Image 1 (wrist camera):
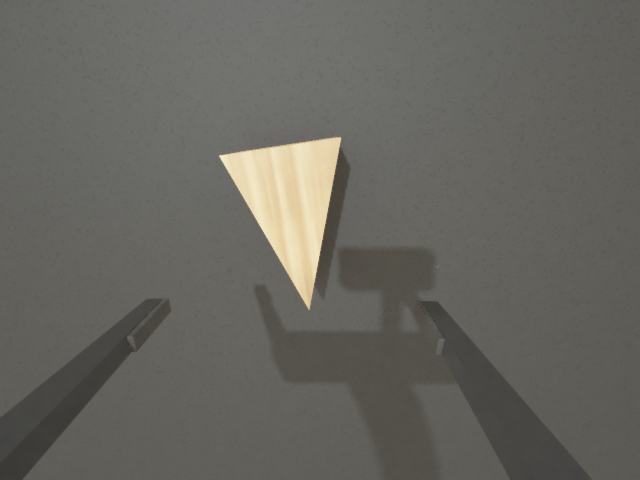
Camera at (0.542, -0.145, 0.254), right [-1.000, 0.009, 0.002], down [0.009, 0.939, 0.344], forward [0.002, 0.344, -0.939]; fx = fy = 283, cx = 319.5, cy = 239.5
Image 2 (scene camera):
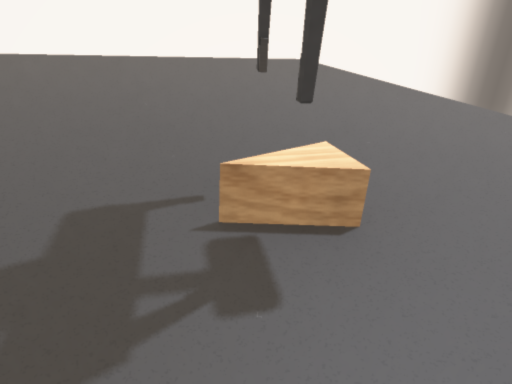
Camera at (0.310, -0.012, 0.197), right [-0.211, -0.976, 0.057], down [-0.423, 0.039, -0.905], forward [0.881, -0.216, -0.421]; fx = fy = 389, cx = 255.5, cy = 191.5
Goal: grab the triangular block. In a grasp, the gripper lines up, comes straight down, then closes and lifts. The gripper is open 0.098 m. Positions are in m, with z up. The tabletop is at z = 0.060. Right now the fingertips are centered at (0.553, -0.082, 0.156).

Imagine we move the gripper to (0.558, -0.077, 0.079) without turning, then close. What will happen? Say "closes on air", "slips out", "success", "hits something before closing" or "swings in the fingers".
success

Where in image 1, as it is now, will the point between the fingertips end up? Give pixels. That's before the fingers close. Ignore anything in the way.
(296, 245)
